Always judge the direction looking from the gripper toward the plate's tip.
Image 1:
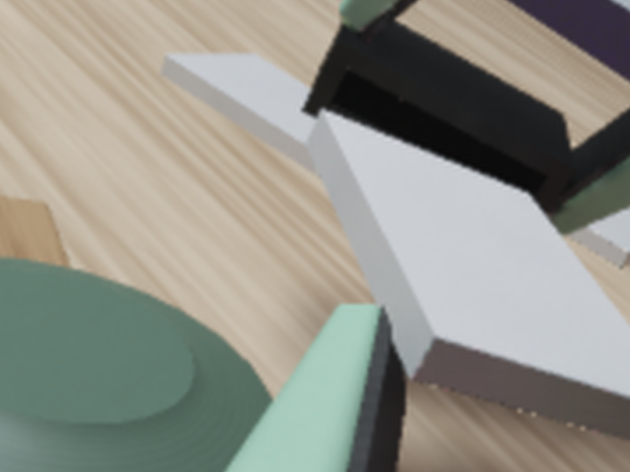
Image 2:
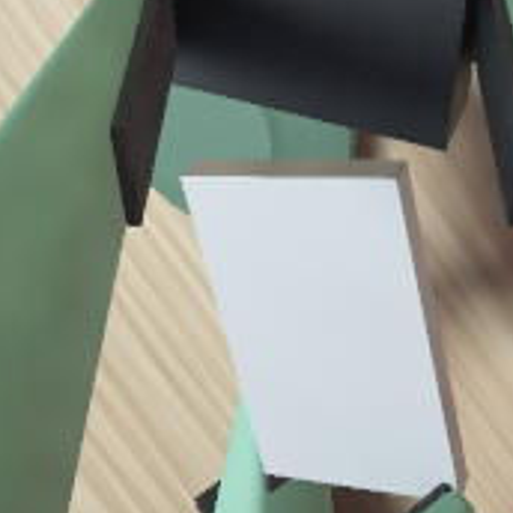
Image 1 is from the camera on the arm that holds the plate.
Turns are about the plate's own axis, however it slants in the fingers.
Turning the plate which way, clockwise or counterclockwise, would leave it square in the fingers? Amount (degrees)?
Counterclockwise, 31.1°
